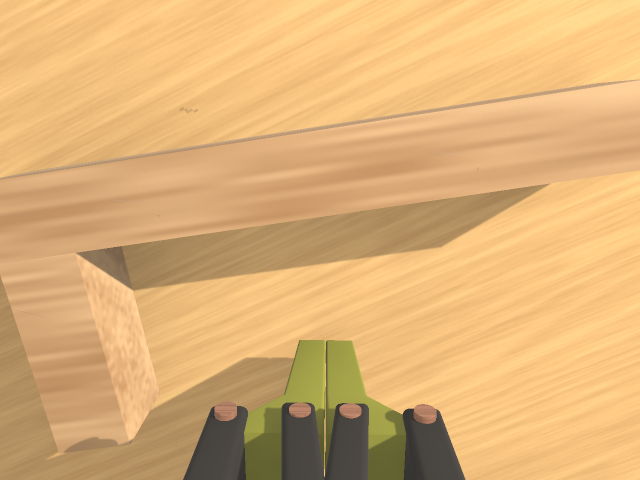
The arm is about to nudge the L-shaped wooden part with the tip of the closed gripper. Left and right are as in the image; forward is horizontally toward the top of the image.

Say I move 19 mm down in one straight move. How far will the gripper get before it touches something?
About 10 mm
